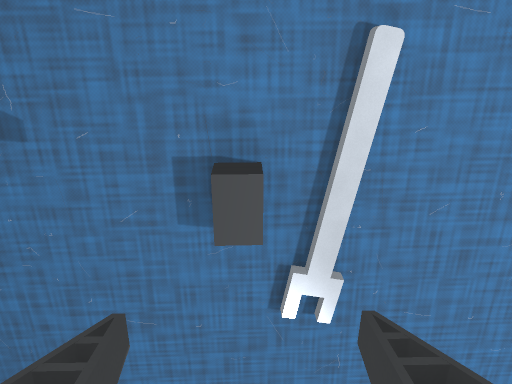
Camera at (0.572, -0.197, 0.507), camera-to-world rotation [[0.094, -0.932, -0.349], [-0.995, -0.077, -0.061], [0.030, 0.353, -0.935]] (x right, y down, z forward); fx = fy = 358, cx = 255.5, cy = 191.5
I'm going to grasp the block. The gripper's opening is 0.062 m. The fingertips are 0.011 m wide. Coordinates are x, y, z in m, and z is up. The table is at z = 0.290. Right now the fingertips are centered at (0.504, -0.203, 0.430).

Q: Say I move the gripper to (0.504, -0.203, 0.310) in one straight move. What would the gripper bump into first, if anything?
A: Nothing
